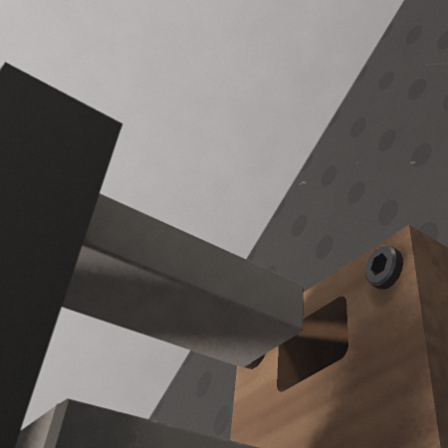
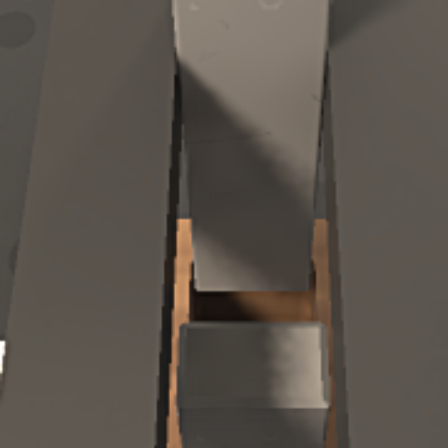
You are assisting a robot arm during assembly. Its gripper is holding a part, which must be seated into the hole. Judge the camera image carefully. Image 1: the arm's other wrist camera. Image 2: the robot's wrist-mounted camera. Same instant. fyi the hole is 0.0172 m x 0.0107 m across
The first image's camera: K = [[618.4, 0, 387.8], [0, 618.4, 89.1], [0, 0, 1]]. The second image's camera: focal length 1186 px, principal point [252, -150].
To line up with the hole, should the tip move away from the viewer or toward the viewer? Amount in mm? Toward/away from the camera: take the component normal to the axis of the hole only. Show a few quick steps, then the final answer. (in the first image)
The first image: tip at [275, 327], hole at [311, 343]
The second image: tip at [252, 263], hole at [252, 291]
Let g be the gap along the axis, d the offset away from the first image's camera, and s the offset downward in the first image
s ≈ -0.3 mm
In the first image it looks 6.3 mm out along the axis: 0.8 g + 0.59 d = 6.3
In the second image it looks -0.1 mm across the axis (right is positive): -0.82 d - 0.57 s = -0.1
Solving: g = 7.6 mm, d = 0.3 mm
=> toward, 0.3 mm
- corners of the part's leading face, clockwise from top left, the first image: [250, 324], [303, 289], [303, 330], [247, 364]
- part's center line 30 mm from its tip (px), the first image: [102, 259]
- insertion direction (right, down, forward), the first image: [0.68, 0.51, 0.52]
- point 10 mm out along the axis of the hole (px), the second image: [252, 258]
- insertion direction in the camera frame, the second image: [0.00, 0.70, 0.72]
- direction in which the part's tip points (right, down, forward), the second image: [0.00, 0.70, 0.72]
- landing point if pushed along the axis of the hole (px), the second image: [252, 288]
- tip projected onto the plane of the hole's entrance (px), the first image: [311, 341]
